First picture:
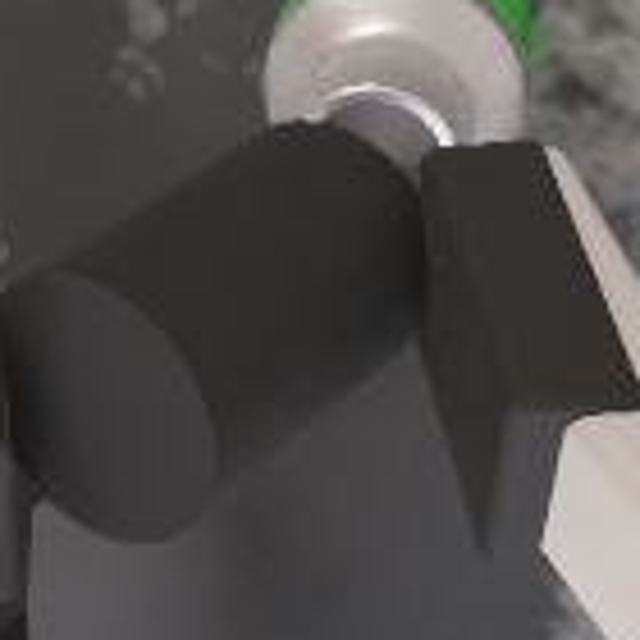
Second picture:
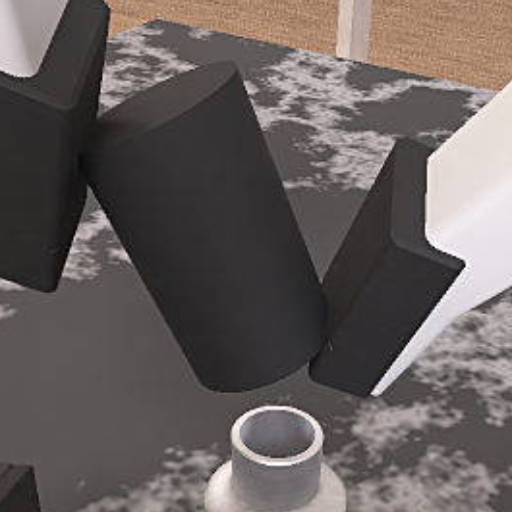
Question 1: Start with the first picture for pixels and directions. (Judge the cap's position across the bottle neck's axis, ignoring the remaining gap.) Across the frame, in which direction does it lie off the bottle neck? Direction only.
left

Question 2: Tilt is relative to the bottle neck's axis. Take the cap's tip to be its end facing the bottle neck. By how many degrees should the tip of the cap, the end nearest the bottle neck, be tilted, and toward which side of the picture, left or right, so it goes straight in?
23.6° to the left
